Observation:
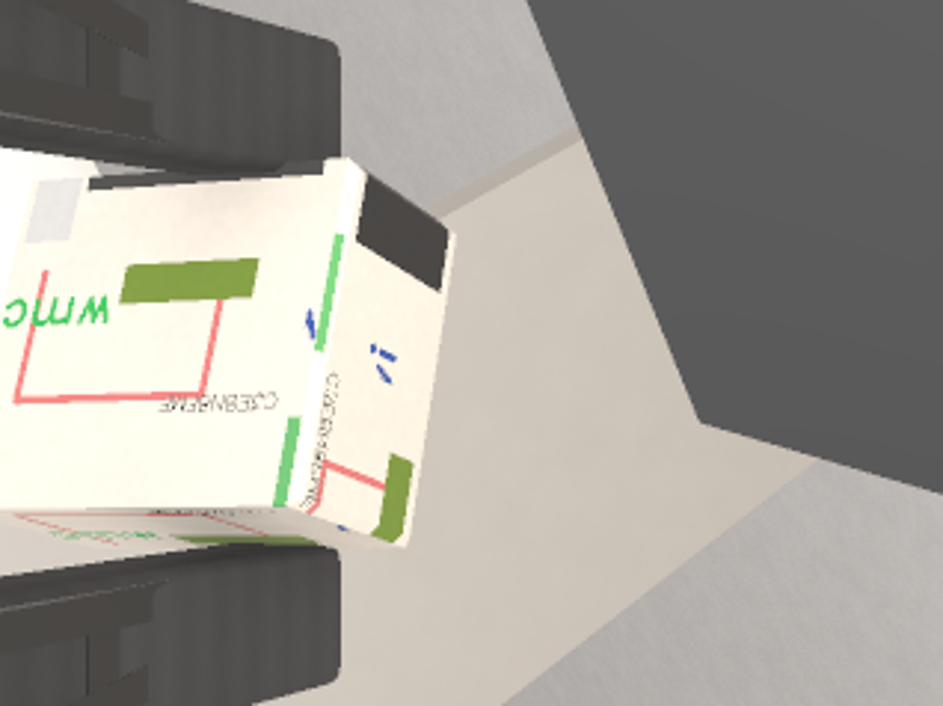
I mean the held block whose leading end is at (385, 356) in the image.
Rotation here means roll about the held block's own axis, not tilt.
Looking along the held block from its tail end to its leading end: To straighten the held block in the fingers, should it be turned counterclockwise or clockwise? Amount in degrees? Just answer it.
clockwise, 18°
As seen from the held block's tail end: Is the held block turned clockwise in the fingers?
no
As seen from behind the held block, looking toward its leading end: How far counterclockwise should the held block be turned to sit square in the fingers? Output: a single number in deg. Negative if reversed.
-18
